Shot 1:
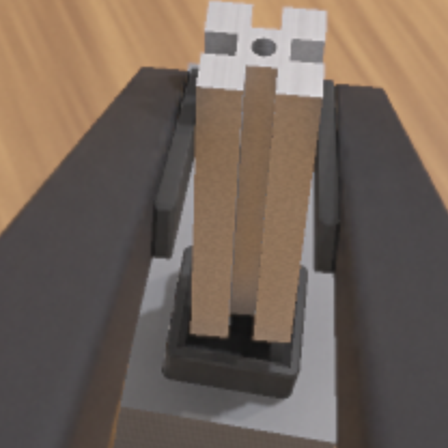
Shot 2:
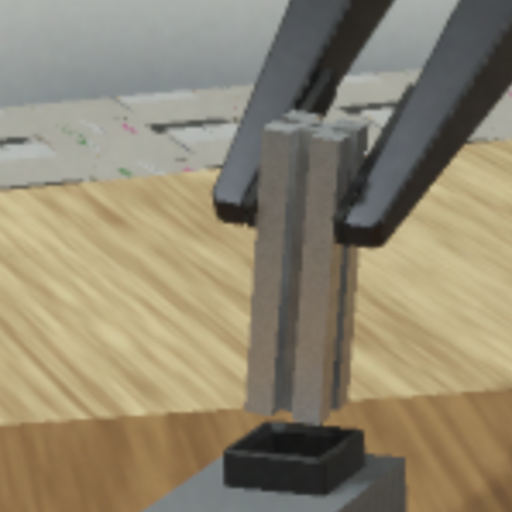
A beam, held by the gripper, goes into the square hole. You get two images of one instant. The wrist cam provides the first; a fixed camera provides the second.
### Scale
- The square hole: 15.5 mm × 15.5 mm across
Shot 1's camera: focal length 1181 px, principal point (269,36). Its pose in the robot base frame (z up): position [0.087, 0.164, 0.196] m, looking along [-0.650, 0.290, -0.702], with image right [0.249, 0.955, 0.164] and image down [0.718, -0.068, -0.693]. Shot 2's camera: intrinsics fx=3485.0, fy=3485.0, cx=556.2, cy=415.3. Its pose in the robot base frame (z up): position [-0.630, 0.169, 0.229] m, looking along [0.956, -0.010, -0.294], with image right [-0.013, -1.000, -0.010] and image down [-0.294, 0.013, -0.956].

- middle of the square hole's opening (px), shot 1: (240,308)
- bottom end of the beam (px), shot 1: (244,295)
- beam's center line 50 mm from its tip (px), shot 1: (261,73)
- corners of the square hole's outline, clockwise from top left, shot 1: (199,259), (291,275), (283,359), (185,342)
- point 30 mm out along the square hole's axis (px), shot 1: (271,195)
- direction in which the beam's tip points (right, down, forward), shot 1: [-0.06, 0.71, 0.70]
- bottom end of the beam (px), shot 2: (296,406)
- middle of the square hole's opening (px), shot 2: (294,439)
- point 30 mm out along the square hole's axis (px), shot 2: (289,285)
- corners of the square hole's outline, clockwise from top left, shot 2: (239,447), (273,424), (348,431), (315,455)
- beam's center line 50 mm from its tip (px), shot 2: (314,150)
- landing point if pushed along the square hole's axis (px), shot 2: (297,437)
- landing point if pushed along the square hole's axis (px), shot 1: (238,316)

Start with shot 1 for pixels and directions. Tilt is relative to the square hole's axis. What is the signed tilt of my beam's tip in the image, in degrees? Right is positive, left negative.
6°

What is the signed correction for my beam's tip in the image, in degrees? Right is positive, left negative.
-6°

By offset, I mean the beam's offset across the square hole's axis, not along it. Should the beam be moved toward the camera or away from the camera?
away from the camera

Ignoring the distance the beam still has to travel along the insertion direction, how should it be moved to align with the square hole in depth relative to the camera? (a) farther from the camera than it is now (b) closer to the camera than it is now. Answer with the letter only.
a

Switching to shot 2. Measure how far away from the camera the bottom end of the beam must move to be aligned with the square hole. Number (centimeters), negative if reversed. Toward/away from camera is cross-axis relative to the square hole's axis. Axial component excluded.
-0.13
